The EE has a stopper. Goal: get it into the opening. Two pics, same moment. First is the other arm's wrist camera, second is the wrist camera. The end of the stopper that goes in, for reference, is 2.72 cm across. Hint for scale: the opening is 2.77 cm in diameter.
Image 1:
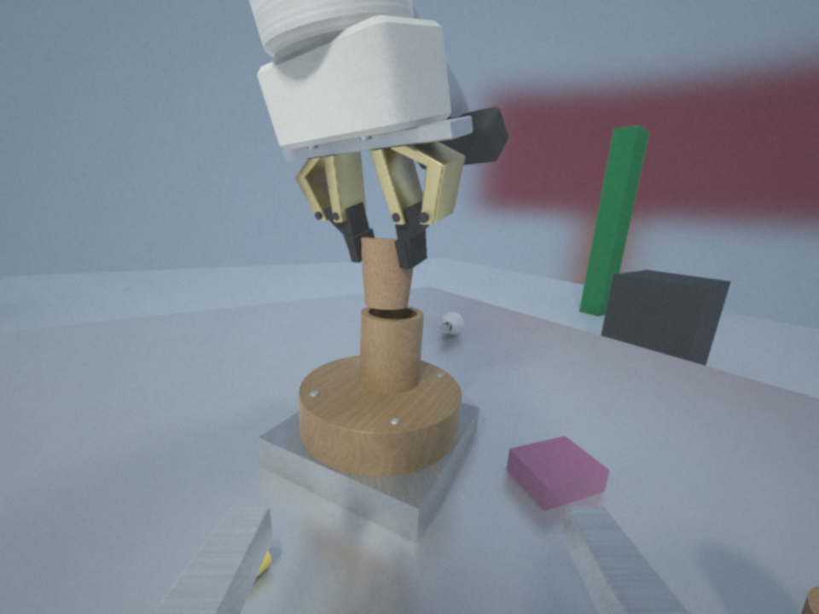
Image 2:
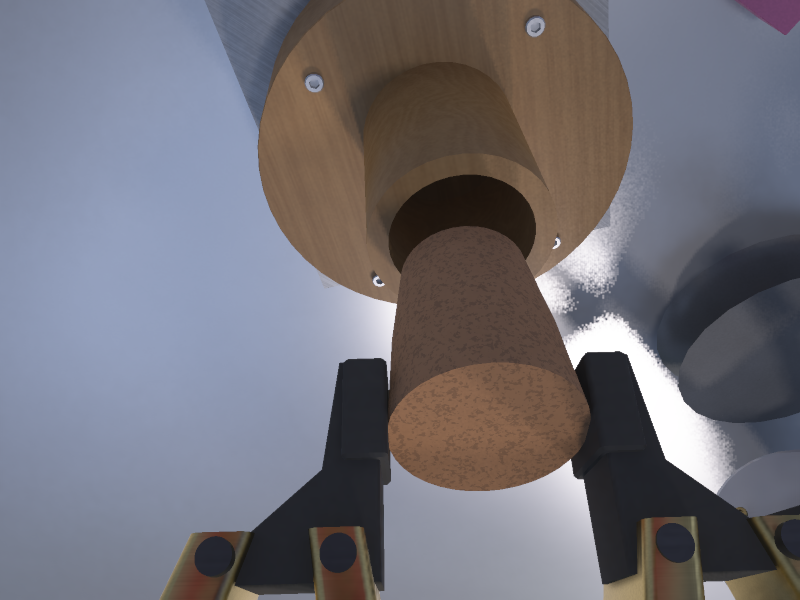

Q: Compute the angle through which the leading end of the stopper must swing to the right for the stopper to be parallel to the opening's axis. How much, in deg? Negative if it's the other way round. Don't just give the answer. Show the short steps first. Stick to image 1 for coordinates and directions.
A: Leading end at (386, 304)
30 mm back along its center line: (388, 249)
If it were straight, that would be at (389, 250)
The difference has a component of 0.7 px to the left
At about 1.89 px/mm, that's 0.7 / 1.89 = 0.4 mm
Its tail end leans asin(0.4 / 30) = 1° that way, so its leading end points to the right
Final answer: -1
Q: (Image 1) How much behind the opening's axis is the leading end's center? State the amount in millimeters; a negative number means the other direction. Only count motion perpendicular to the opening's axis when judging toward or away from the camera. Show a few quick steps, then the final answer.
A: Image 1: leading end at (386, 304), opening at (392, 312)
Image 2: leading end at (463, 279), opening at (462, 239)
Let g be the gap along the axis, d the offset away from image 1's camera, and s the offset to the right in image 1
s ≈ -3.6 mm
In image 1 it looks 4.0 mm out along the axis: 0.96 g + 0.27 d = 4.0
In image 2 it looks 7.2 mm out along the axis: 0.6 g - 0.71 d - 0.37 s = 7.2
Solving: g = 5.2 mm, d = -3.8 mm
Final answer: -3.8
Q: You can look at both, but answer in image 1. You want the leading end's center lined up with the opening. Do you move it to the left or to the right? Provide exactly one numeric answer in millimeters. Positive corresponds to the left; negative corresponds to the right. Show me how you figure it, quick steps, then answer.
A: Leading end at (386, 304), opening at (392, 312)
Gap along the axis ≈ 5.2 mm
Pushed straight in, it lands at (386, 313)
Its miss has a component of 6.3 px to the left
Scale that way ≈ 1.79 px/mm
Offset = 6.3 / 1.79 = 3.5 mm
Final answer: -3.5
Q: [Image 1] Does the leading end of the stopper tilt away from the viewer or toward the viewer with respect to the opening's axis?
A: toward
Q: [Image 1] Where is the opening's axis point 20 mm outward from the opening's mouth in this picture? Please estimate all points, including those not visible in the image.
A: (394, 277)
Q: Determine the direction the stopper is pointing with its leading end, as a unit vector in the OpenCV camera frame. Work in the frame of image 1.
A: [-0.05, 0.98, 0.21]
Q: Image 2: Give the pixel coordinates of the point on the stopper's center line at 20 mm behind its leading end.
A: (475, 355)
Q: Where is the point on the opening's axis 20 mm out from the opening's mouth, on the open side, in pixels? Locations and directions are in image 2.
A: (478, 311)
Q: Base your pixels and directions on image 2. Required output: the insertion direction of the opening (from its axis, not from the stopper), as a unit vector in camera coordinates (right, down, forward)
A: [-0.06, -0.66, 0.75]
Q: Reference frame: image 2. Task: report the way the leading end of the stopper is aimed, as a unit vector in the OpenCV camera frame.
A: [-0.02, -0.64, 0.77]
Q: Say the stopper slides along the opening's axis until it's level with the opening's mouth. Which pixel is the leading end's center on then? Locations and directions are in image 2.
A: (459, 261)
